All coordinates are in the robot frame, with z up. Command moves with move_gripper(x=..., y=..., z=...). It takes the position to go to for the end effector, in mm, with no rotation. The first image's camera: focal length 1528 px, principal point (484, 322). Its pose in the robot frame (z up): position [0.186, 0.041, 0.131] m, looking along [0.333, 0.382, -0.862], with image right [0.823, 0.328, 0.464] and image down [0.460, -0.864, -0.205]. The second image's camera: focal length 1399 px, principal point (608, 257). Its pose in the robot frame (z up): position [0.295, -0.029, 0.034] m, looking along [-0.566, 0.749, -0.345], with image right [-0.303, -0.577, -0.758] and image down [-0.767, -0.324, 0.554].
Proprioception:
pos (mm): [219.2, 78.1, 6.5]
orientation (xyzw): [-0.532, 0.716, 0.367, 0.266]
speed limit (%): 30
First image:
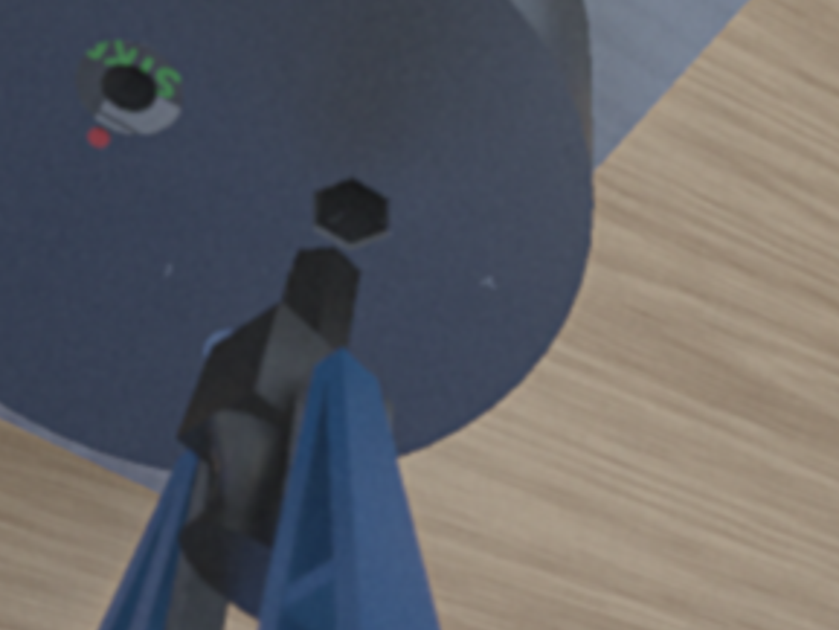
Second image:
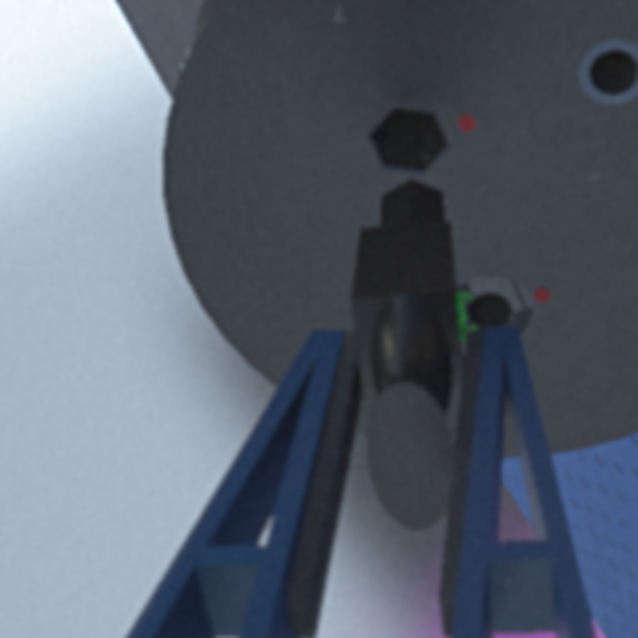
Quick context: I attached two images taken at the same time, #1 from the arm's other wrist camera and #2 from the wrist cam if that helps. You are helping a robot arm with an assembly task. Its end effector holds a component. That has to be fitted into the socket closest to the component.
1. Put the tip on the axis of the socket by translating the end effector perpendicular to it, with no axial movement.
move_gripper(x=220.8, y=78.1, z=6.4)

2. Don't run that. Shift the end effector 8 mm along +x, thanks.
move_gripper(x=227.2, y=78.1, z=6.5)
